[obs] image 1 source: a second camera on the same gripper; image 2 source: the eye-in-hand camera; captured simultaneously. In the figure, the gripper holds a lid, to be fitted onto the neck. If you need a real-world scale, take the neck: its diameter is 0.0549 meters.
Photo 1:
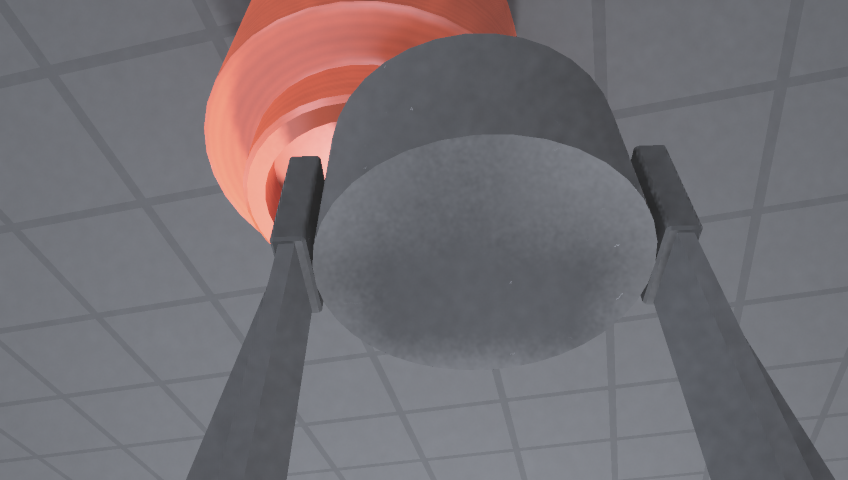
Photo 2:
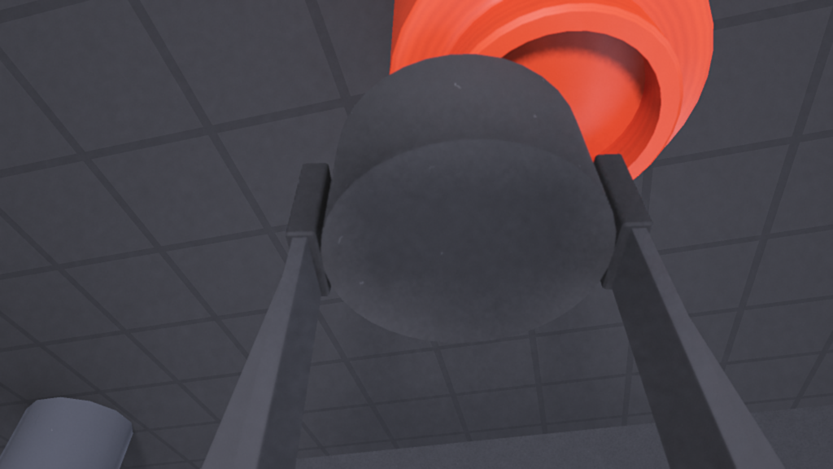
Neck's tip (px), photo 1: (369, 205)
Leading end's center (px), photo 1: (472, 165)
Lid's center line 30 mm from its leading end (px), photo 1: (482, 272)
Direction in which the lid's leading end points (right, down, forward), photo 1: [0.00, -0.70, 0.71]
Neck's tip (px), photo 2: (557, 127)
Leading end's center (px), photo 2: (457, 167)
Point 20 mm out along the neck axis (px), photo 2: (576, 182)
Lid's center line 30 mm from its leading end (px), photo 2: (466, 258)
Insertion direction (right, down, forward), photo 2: [0.00, -0.70, 0.71]
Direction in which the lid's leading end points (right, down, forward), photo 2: [0.00, -0.70, 0.71]
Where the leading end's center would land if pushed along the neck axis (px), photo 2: (457, 166)
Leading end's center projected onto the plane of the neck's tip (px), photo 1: (472, 164)
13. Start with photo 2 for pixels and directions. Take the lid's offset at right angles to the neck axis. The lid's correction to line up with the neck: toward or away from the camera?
Toward
